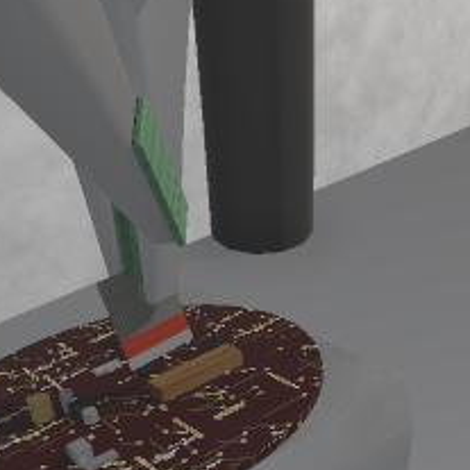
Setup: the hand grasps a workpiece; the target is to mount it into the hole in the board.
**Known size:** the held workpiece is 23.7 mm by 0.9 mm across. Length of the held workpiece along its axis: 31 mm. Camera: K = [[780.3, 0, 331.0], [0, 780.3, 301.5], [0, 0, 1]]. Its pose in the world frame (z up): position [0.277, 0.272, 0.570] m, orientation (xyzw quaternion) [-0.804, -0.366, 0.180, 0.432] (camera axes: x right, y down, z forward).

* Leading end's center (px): [163, 354]
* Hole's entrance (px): [195, 365]
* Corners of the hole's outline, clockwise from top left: [162, 379], [223, 350], [226, 351], [164, 381]
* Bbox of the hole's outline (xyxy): [162, 350, 226, 381]
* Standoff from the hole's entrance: 7.4 mm
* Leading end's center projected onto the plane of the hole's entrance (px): [167, 373]
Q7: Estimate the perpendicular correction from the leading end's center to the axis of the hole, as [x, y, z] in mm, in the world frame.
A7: [2.9, 8.9, 0.7]
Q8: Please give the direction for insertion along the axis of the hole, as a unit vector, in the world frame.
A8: [0.23, 0.00, -0.97]
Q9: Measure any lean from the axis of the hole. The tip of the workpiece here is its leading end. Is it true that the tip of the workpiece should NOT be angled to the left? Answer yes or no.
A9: no
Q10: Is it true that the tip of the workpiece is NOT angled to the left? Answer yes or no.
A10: yes
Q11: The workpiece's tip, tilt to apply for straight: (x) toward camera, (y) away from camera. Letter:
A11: y
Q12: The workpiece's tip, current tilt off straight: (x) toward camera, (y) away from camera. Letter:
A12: x
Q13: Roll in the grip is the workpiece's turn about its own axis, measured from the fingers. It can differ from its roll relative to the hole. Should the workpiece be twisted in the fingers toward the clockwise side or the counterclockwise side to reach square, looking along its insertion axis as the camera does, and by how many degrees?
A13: the counterclockwise side, 17 degrees
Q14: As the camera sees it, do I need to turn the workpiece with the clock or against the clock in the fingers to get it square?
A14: against
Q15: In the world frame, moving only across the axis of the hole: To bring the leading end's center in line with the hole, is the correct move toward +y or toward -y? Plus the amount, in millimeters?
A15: +y, 8.9 mm
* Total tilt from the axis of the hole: 9°
